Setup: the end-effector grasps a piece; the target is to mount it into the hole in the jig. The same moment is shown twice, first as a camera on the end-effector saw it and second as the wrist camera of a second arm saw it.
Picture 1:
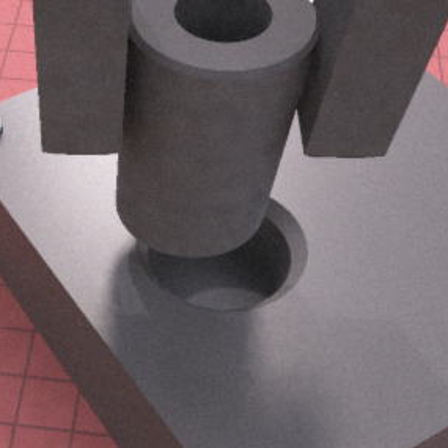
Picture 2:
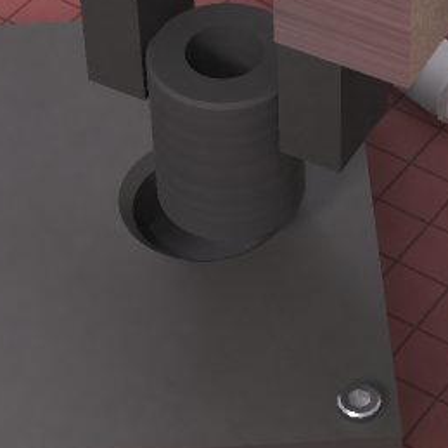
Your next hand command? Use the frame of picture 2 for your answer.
Shift the piece 4 mm left and 5 mm to the far side. Then slide it straight in.

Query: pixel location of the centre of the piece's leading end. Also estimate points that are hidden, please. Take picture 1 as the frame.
(189, 201)

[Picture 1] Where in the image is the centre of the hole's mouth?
(221, 243)

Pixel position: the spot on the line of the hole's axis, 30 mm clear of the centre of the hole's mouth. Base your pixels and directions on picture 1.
(267, 56)

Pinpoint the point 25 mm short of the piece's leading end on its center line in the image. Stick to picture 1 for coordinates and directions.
(219, 31)

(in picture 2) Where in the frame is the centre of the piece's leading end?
(231, 186)

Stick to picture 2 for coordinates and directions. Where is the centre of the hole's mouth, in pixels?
(205, 196)

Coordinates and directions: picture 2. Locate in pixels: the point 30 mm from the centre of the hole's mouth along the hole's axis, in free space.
(197, 50)

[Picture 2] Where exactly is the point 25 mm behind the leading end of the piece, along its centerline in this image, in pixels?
(224, 62)

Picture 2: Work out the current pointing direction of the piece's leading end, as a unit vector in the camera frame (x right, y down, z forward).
[0.00, 0.71, 0.70]

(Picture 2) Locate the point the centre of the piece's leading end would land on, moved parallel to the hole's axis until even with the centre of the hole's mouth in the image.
(232, 216)

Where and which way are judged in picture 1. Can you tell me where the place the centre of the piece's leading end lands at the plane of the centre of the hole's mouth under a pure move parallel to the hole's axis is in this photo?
(183, 234)

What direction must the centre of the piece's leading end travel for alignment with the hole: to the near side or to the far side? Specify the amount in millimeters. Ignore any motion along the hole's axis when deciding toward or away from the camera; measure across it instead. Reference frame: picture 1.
Near side, 1 mm

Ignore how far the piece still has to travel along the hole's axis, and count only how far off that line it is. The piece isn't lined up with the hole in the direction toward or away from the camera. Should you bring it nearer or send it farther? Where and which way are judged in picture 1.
Nearer
